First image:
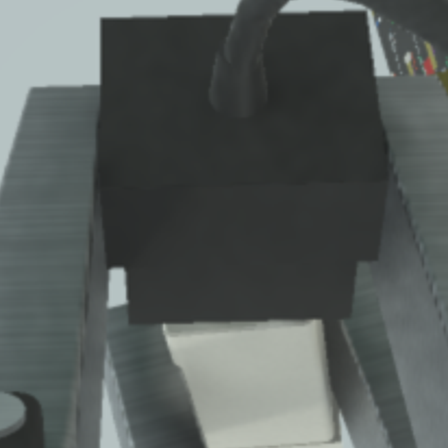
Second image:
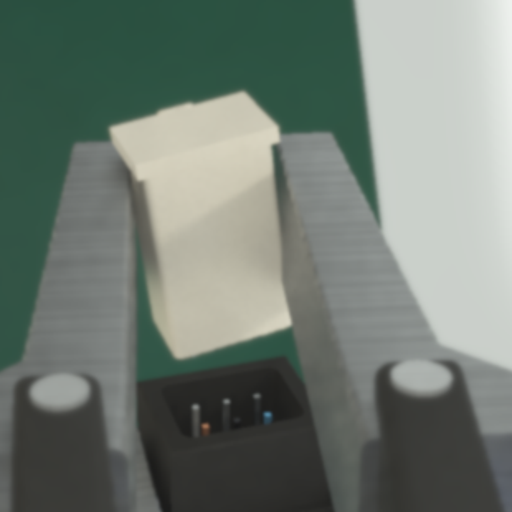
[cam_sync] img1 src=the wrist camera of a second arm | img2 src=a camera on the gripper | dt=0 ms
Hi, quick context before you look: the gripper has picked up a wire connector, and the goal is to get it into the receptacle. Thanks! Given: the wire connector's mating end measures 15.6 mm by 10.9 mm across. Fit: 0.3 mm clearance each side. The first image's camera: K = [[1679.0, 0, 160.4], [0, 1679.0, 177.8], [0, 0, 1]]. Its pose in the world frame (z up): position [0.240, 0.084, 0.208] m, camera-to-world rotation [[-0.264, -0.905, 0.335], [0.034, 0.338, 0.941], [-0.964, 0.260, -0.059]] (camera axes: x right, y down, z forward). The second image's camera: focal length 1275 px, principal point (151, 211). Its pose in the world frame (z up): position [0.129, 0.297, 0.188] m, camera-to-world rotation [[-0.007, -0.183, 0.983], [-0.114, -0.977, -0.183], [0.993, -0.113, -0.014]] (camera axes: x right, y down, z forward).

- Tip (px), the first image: (236, 285)
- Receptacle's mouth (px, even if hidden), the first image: (235, 253)
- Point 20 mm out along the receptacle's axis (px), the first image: (233, 359)
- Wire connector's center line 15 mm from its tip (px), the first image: (253, 357)
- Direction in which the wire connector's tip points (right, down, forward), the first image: [-0.16, -0.59, -0.79]
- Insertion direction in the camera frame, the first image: [-0.03, -0.61, -0.79]
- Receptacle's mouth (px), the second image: (231, 401)
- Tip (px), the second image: (222, 322)
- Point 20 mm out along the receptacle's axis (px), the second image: (233, 266)
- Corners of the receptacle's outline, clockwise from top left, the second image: (158, 386), (275, 366), (307, 416), (183, 439)
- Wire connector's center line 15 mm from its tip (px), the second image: (206, 220)
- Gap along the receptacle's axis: 10 mm
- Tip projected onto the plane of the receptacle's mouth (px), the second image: (221, 388)
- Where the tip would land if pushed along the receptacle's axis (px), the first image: (237, 227)
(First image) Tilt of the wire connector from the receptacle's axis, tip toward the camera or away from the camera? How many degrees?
1° toward
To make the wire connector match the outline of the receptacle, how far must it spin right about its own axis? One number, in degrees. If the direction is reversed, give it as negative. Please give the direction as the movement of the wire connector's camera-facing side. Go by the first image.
1
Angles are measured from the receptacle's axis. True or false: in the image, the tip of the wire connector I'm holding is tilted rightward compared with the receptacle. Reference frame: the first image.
False
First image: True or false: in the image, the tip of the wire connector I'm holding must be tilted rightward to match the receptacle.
True
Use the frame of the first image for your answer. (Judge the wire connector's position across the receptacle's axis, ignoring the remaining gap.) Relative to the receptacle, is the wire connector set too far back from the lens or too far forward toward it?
Too far back from the lens, 3 mm.
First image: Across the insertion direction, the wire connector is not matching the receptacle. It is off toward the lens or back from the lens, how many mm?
Back from the lens, 3 mm.
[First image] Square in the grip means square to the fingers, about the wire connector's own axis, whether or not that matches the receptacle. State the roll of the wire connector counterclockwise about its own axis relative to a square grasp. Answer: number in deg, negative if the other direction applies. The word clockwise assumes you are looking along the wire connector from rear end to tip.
16
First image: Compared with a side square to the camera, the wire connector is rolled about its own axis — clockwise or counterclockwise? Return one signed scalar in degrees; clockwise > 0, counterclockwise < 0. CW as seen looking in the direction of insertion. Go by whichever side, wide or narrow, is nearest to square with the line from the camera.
-9
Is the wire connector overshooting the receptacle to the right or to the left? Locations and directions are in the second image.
left
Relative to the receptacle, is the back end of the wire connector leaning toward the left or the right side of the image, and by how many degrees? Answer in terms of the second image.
Toward the left side, 8 degrees
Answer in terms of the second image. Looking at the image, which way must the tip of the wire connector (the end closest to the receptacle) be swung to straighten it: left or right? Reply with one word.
left
